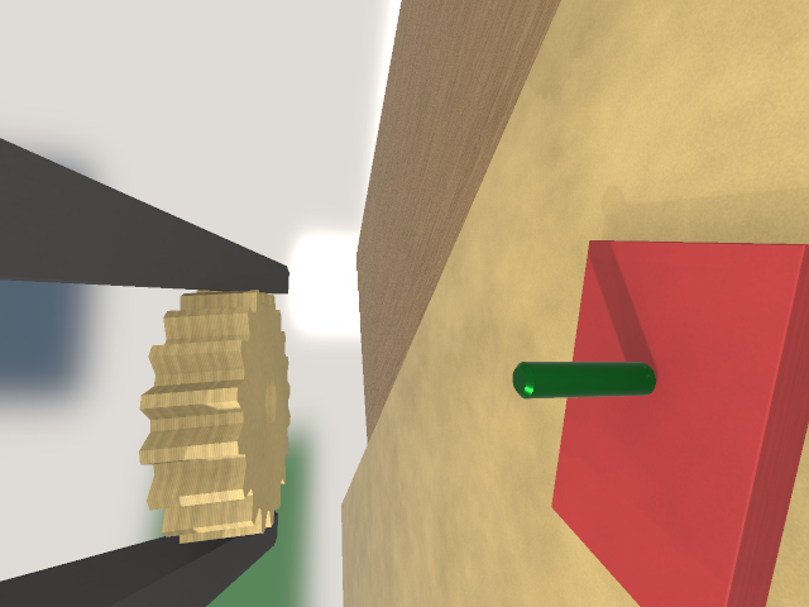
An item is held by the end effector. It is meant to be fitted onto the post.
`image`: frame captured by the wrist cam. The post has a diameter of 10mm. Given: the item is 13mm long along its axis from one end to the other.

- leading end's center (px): (271, 400)
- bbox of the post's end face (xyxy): [512, 367, 526, 393]
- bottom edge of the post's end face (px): (520, 393)
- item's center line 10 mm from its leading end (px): (220, 405)
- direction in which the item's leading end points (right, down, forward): [0.99, -0.05, 0.14]
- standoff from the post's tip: 63.8 mm
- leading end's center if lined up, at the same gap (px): (275, 383)
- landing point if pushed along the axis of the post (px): (539, 394)
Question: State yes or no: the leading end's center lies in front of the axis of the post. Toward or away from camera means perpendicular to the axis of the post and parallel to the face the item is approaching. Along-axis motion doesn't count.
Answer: yes
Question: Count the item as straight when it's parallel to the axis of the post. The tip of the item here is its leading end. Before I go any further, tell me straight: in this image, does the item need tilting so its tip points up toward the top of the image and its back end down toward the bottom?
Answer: No
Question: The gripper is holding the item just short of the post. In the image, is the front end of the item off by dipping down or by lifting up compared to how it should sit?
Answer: up
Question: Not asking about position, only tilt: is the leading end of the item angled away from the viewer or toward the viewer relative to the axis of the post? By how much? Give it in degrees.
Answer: 8° toward
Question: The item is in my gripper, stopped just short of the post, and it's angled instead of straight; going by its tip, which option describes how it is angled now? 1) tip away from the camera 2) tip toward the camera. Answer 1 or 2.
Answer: 2
